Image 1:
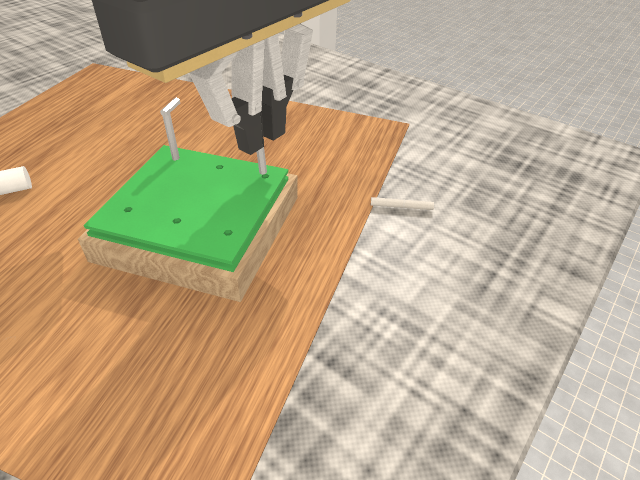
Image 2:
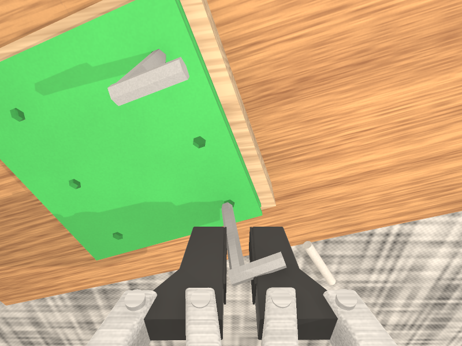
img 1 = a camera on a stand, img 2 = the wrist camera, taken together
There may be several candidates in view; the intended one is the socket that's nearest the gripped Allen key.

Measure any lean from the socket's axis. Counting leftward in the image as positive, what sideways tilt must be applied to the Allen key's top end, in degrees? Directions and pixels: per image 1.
-3°
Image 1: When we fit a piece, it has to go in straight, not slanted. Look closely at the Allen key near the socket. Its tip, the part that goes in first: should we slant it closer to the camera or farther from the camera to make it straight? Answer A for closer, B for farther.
B
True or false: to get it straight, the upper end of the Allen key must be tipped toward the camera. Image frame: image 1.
True
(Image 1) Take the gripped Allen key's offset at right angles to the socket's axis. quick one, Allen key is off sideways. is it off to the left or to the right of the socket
to the left
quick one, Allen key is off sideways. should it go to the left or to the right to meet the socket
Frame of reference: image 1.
to the right
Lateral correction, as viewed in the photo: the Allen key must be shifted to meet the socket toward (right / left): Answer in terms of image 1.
Right
